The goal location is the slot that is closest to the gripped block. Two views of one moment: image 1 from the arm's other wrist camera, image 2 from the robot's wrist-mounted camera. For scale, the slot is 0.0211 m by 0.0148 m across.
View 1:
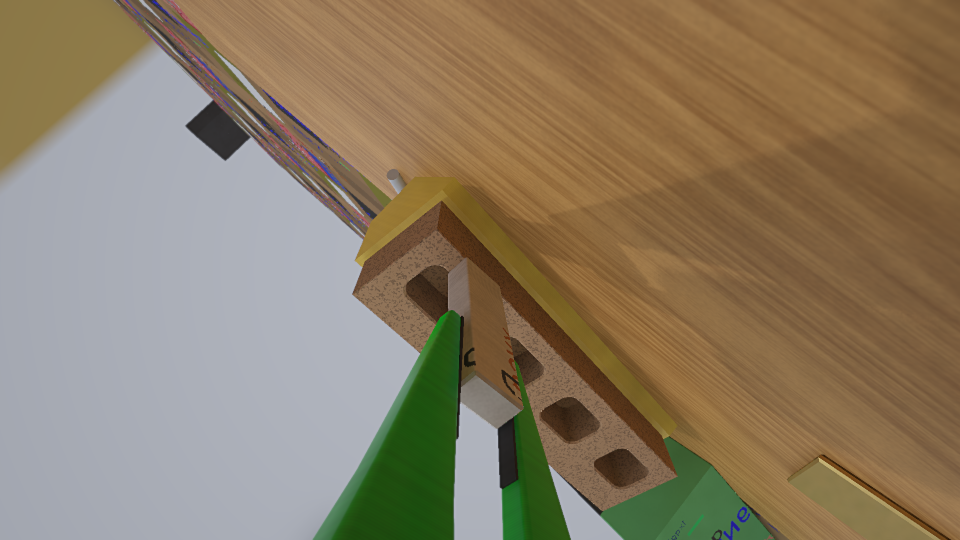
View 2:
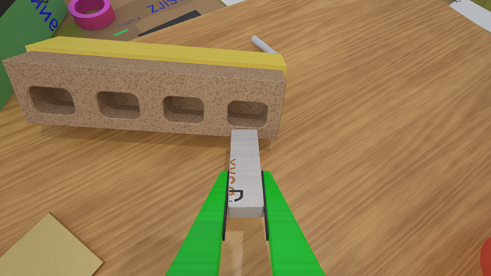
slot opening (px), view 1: (442, 298)
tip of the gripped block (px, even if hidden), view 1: (474, 279)
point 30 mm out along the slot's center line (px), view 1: (434, 366)
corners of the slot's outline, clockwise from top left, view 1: (399, 289), (436, 261), (483, 307), (447, 332)
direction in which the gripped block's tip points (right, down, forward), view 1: [-0.06, -0.45, 0.89]
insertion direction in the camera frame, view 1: [0.00, -0.51, 0.86]
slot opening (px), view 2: (247, 115)
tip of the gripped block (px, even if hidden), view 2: (244, 134)
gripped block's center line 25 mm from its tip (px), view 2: (244, 165)
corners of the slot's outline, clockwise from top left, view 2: (228, 100), (268, 103), (265, 128), (227, 126)
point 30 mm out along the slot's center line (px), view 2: (247, 145)
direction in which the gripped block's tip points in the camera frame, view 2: [-0.02, -0.60, 0.80]
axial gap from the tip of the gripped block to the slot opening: 0.6 mm
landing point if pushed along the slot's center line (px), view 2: (244, 134)
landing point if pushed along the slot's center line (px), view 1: (474, 278)
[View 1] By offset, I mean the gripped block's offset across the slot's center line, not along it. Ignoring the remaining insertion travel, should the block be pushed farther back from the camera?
Yes.
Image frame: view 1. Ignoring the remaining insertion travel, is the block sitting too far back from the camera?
No.
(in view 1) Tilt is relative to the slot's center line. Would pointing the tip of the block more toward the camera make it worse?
No
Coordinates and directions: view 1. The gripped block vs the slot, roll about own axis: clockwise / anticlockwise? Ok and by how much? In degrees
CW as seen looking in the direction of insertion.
4° anticlockwise
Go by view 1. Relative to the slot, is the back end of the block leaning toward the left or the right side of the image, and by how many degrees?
Toward the right side, 3 degrees
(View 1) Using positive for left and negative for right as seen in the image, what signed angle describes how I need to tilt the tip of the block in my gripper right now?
-3°
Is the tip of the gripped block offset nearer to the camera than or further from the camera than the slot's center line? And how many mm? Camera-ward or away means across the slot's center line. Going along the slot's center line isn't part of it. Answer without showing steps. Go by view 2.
11.7 mm further
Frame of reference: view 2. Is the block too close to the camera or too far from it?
Too far
